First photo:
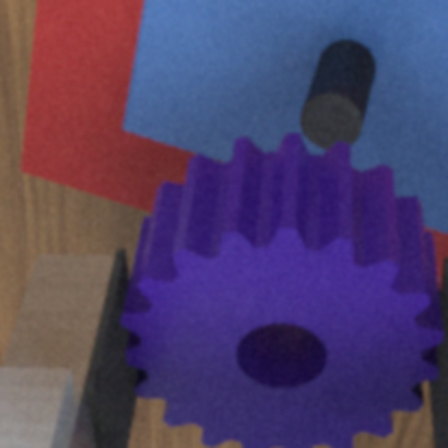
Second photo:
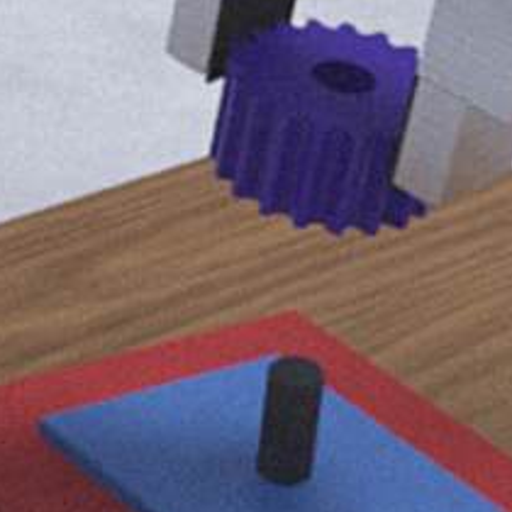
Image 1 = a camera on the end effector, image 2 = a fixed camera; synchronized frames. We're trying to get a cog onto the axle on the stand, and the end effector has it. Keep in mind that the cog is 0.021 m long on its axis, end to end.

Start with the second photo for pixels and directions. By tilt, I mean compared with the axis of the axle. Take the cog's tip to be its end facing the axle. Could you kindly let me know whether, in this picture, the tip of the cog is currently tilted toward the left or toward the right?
The tip is tilted toward the left.
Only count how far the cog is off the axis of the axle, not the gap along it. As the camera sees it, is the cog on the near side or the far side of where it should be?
the far side
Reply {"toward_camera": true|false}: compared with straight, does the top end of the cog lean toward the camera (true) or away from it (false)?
{"toward_camera": true}
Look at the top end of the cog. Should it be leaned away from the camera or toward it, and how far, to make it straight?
Away from the camera, 6.9 degrees
